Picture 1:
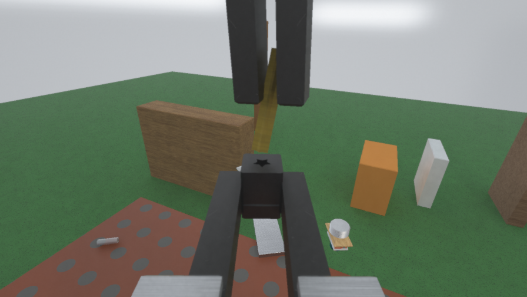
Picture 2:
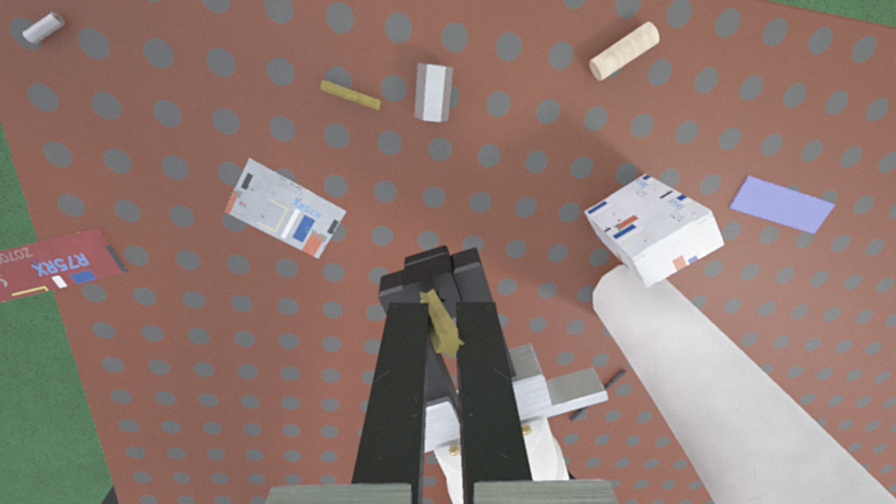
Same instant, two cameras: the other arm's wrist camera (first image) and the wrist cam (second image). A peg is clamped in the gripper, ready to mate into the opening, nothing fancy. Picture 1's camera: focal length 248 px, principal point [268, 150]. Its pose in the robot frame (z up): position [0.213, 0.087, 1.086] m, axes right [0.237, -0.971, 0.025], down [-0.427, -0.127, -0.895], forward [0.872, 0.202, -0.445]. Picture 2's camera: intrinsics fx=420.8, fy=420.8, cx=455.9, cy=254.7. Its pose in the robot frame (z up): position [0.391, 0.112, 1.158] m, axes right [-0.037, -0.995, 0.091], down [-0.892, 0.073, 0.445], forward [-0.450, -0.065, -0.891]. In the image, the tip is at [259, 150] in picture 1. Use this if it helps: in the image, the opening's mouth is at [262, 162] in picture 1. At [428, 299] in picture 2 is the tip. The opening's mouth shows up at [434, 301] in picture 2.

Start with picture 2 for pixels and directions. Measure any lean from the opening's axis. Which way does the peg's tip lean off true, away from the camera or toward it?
Away
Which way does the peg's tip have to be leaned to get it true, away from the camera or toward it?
Toward
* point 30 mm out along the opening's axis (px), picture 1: [263, 96]
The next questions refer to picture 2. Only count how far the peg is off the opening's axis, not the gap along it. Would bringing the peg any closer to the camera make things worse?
Yes
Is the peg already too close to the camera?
Yes
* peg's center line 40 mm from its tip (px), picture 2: [446, 337]
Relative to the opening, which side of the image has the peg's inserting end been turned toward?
Left
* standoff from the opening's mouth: 4.2 mm
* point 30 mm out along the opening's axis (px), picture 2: [437, 353]
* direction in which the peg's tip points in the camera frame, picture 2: [-0.18, -0.14, 0.97]
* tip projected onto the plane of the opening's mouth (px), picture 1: [259, 158]
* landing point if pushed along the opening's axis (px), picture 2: [427, 293]
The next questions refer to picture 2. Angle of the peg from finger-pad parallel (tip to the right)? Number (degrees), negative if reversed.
-8.7
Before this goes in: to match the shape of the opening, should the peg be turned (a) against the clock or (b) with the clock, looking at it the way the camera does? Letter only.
a
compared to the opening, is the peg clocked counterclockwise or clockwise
clockwise
